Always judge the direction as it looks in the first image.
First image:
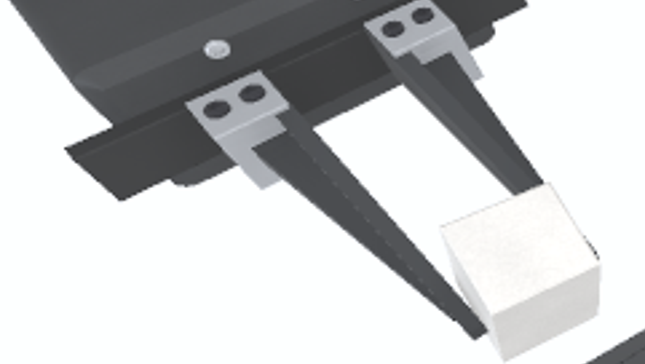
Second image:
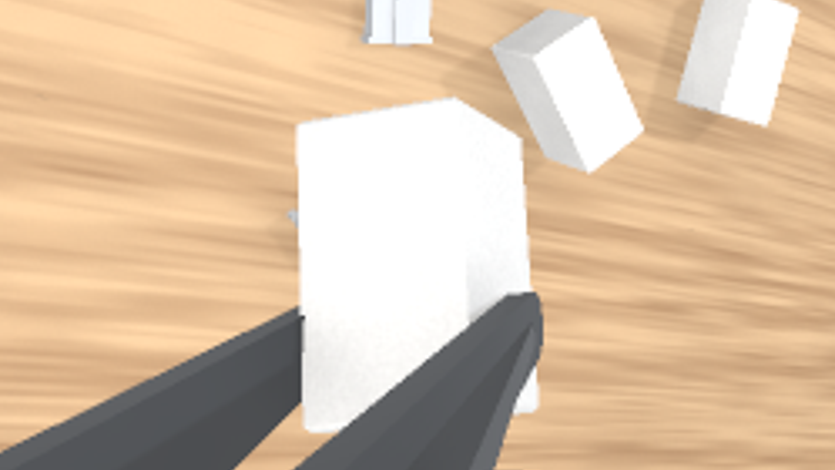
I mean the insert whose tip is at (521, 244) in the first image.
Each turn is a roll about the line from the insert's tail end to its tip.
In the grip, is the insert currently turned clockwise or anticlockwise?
clockwise
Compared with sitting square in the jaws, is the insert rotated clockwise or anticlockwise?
clockwise
